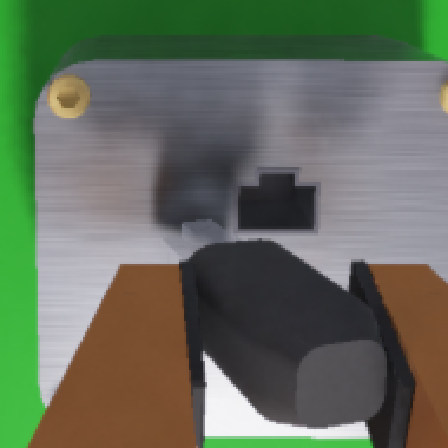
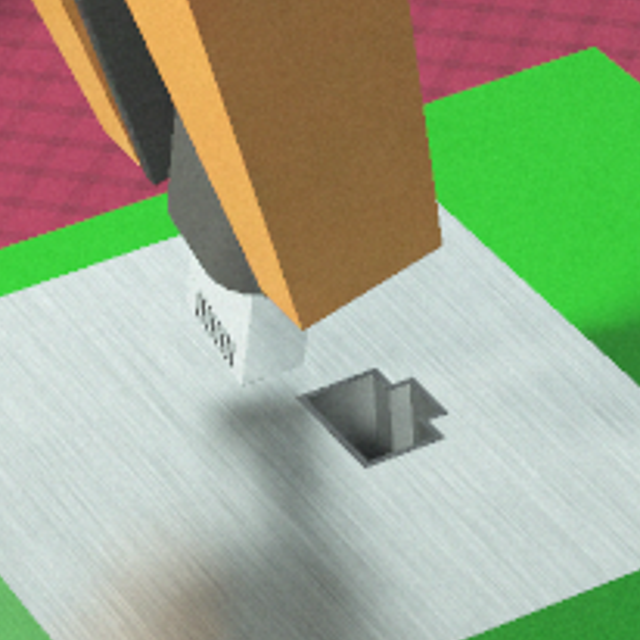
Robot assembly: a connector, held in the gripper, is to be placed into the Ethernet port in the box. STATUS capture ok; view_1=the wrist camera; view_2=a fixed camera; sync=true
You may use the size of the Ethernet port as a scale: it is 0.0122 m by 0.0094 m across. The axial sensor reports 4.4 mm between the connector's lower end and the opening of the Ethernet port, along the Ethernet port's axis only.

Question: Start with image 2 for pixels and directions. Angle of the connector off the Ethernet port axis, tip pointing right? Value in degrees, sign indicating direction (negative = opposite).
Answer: -8

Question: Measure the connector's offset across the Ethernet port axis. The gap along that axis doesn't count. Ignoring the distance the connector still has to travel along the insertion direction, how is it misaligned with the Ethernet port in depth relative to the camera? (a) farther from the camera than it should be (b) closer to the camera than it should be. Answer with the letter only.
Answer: a

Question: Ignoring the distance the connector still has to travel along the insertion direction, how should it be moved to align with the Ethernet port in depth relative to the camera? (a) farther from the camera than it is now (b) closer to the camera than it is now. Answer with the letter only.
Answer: b

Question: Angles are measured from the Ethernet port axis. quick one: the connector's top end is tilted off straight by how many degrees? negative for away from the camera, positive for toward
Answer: +15°

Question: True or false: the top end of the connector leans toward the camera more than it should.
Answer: True
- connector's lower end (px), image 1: (195, 254)
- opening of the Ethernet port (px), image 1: (276, 207)
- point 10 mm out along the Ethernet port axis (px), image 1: (287, 228)
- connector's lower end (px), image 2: (244, 334)
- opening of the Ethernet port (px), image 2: (370, 417)
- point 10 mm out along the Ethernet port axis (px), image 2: (363, 329)
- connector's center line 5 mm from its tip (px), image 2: (248, 299)
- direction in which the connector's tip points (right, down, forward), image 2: [-0.11, 0.69, 0.71]
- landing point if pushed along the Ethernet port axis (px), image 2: (247, 372)
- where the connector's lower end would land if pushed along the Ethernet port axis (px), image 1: (193, 245)
